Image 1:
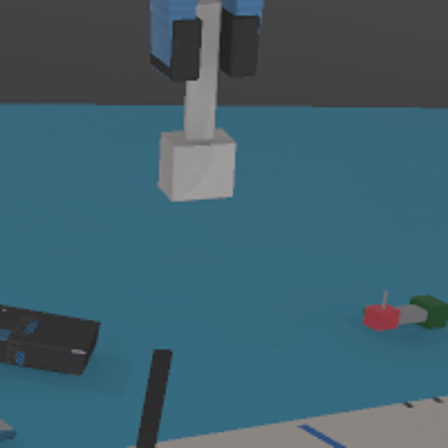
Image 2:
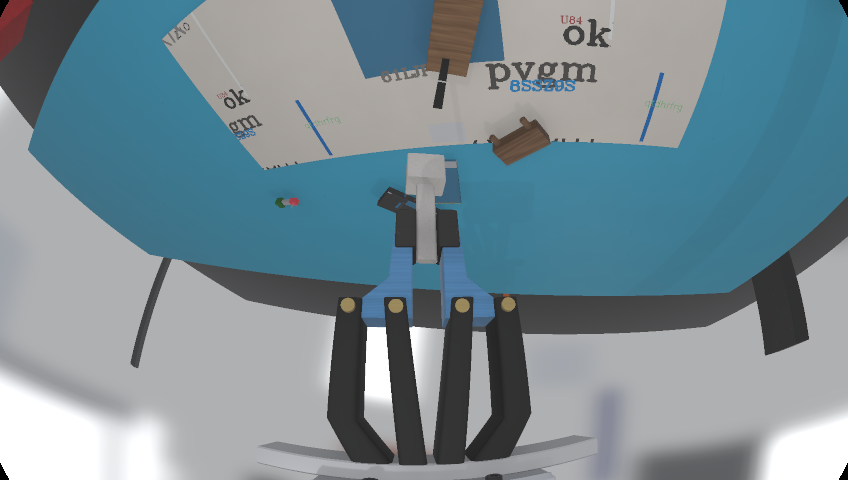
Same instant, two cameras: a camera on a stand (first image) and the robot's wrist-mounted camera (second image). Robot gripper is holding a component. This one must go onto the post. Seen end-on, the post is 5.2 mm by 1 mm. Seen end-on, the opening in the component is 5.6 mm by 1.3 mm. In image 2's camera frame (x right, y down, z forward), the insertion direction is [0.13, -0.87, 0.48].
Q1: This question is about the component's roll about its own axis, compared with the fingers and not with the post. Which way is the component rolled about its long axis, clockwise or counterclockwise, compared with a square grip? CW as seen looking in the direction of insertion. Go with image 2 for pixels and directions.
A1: Clockwise

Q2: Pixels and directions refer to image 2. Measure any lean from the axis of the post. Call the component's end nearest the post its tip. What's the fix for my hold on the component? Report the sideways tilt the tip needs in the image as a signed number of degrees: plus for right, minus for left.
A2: 8°

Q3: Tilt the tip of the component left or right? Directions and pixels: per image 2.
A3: Right

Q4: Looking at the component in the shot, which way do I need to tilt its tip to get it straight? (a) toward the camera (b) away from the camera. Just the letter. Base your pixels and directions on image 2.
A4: a

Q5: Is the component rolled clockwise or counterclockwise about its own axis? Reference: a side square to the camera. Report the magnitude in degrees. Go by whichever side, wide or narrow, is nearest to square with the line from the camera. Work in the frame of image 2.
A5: 7° clockwise
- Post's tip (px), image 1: (163, 350)
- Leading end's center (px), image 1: (195, 191)
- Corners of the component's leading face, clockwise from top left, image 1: (157, 186), (218, 181), (233, 197), (171, 202)
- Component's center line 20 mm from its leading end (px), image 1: (199, 116)
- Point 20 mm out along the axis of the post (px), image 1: (176, 275)
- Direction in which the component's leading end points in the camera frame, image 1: [-0.09, 0.97, 0.22]
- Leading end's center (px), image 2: (424, 162)
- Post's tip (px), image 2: (437, 107)
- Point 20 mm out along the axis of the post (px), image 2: (433, 130)
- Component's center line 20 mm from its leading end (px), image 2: (425, 196)
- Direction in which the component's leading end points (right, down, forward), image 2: [-0.01, -0.87, 0.50]
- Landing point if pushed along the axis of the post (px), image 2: (434, 109)
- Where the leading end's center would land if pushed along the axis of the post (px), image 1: (167, 348)

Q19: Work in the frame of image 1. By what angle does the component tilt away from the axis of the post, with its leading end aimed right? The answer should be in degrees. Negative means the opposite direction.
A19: 7
